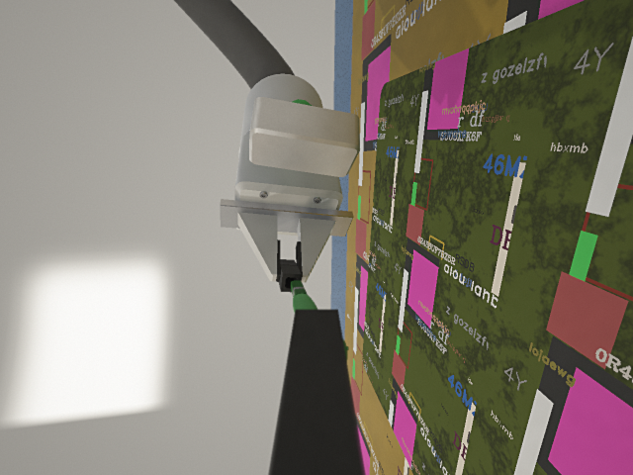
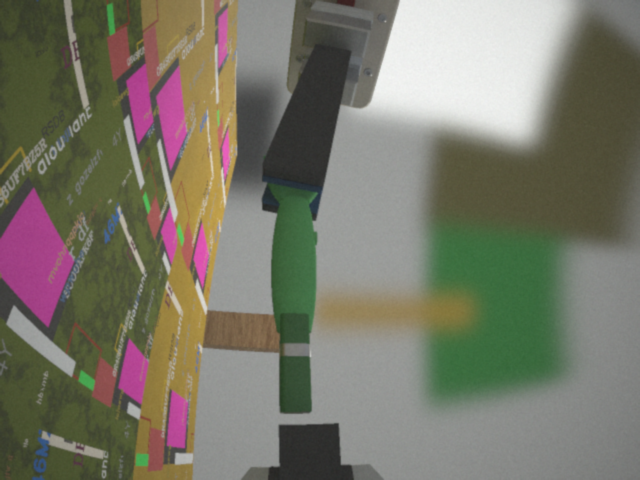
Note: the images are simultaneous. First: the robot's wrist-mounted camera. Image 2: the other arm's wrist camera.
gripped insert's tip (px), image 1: (296, 285)
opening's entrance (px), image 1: (291, 283)
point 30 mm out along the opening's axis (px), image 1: (298, 304)
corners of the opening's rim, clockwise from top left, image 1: (285, 277), (297, 277), (296, 288), (284, 288)
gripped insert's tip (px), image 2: (295, 412)
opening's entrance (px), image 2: (308, 425)
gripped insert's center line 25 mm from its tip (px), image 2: (293, 293)
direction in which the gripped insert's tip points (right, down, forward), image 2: [0.04, 0.83, -0.56]
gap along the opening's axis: 2.5 mm
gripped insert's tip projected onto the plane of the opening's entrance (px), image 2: (295, 425)
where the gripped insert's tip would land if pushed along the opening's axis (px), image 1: (295, 284)
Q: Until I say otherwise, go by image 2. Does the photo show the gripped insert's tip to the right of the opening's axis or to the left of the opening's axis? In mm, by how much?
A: 2.4 mm left
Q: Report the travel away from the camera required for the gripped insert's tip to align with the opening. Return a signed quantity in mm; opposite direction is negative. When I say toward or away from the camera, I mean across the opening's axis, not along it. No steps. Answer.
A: -0.6
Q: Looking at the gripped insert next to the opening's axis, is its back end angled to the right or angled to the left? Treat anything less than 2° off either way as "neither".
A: neither
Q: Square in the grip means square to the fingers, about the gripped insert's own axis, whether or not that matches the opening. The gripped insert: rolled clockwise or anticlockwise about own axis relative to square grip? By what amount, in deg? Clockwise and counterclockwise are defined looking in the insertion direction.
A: 0°
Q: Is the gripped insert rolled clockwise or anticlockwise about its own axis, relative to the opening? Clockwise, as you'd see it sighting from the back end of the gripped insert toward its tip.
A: anticlockwise
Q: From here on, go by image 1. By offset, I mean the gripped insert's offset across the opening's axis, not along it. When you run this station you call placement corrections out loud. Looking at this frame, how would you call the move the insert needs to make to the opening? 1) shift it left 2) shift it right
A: 1
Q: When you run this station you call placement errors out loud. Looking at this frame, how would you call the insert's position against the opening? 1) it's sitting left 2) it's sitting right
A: 2
